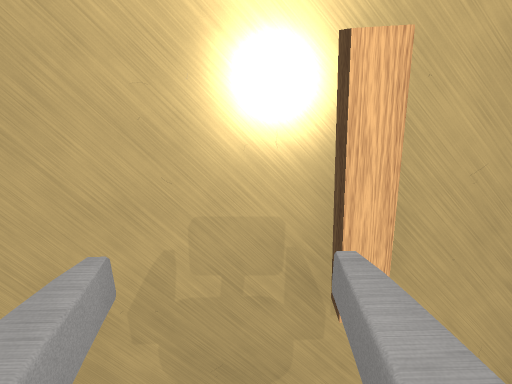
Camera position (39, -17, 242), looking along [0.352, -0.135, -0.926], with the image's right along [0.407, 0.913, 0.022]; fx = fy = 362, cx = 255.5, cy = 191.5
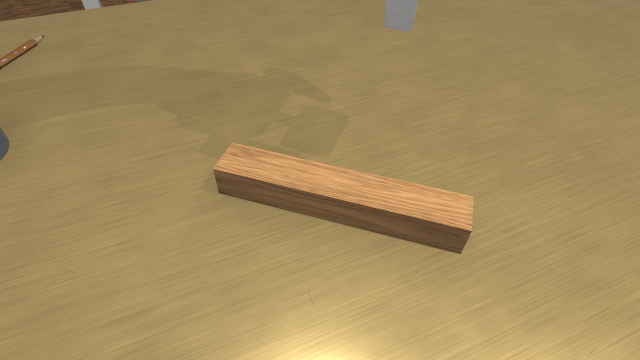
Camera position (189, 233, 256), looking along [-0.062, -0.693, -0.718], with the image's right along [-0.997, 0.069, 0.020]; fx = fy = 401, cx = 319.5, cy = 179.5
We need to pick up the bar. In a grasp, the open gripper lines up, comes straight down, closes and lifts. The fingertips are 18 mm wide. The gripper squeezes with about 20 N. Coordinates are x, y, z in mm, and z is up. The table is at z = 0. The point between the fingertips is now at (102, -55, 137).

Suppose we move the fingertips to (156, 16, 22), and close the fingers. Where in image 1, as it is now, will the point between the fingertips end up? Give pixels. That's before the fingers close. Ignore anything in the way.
(366, 197)

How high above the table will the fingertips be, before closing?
22 mm

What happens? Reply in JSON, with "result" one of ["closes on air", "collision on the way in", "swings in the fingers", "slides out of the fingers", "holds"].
{"result": "holds"}

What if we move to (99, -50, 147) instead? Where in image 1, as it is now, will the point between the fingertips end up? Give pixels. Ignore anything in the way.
(233, 281)

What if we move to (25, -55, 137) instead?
(100, 59)

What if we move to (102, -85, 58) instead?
(184, 210)

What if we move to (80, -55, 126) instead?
(198, 209)

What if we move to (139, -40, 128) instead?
(299, 318)

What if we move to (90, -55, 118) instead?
(212, 221)

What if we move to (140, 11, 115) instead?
(410, 258)
